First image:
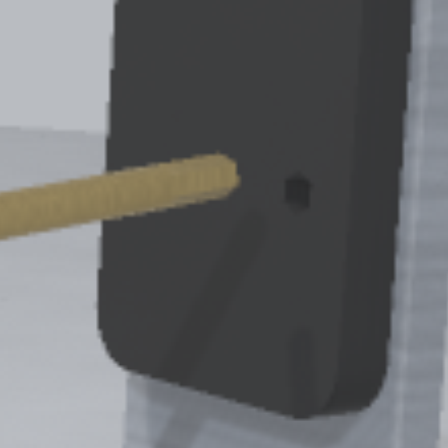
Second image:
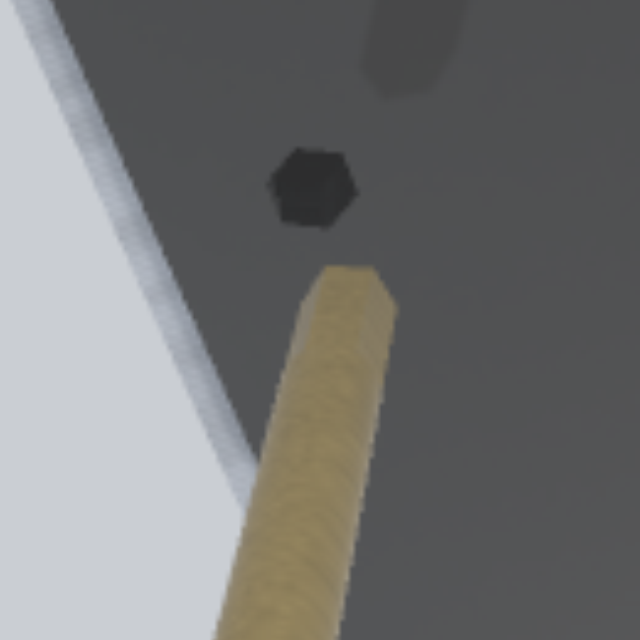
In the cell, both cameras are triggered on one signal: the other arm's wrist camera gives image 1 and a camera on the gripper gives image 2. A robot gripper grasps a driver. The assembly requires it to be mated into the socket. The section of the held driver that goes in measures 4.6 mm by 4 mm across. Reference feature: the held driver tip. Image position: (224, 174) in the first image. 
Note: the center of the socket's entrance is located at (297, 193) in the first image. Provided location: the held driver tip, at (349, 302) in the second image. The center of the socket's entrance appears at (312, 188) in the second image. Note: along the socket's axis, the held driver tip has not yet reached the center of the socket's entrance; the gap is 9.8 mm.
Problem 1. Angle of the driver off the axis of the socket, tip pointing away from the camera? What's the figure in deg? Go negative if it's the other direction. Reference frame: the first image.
9

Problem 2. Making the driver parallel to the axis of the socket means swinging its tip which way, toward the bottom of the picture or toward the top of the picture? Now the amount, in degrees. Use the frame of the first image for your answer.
6° down

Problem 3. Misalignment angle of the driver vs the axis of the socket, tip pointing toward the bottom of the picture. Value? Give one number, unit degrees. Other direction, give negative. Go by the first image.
-6

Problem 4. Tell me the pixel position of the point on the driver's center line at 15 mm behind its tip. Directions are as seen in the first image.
(122, 193)

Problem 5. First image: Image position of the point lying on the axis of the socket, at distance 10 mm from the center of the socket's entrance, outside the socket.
(222, 196)

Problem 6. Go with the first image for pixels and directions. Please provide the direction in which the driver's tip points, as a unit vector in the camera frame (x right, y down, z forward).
[0.50, -0.12, 0.86]

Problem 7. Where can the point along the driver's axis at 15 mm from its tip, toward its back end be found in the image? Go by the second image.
(319, 440)

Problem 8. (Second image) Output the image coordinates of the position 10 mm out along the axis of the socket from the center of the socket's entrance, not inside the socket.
(330, 266)

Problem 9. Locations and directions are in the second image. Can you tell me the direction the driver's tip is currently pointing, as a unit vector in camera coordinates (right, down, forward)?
[0.19, -0.40, 0.90]

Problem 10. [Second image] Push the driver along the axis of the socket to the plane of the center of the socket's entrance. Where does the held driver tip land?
(330, 224)

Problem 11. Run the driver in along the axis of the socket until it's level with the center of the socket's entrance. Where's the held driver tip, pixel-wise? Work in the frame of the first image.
(297, 172)
